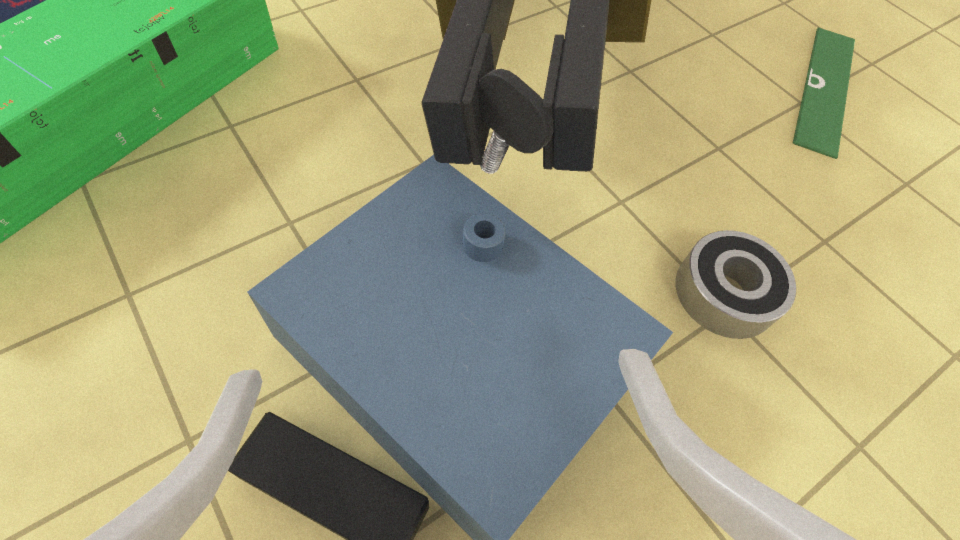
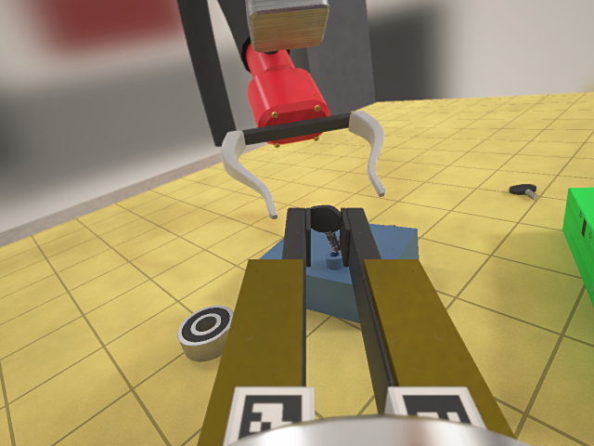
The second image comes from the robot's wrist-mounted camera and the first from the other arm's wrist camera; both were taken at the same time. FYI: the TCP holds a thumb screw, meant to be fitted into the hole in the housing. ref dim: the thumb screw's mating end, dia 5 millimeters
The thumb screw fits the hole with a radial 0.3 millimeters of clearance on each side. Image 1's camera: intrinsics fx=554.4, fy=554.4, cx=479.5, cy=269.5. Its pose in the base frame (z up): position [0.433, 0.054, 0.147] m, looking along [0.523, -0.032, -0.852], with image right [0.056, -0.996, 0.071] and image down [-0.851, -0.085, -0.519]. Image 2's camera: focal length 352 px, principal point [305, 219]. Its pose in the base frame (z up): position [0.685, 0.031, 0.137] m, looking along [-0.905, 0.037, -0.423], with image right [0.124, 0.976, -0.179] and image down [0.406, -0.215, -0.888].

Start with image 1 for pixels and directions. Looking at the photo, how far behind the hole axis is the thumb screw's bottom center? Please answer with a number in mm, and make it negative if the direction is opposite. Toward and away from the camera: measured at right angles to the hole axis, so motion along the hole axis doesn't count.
12.2
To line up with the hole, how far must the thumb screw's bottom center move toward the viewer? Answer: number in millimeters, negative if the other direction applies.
12.2
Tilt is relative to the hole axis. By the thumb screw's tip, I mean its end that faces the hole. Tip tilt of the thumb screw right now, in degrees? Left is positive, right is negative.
+12°
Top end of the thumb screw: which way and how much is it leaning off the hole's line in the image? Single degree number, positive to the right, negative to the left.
12°
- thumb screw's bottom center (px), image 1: [488, 166]
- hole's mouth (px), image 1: [484, 229]
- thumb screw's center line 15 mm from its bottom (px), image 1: [507, 124]
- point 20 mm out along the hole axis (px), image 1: [491, 177]
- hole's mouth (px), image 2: [334, 254]
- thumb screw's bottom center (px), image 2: [337, 249]
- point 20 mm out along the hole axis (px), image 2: [329, 222]
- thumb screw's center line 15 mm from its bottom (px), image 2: [326, 225]
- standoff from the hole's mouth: 10.0 mm
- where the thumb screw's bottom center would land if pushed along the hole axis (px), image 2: [339, 265]
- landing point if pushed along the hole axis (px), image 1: [485, 191]
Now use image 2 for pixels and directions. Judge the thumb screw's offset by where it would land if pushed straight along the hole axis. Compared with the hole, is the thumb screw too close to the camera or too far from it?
Too close
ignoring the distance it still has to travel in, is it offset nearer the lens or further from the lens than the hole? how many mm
nearer the lens, 12.1 mm
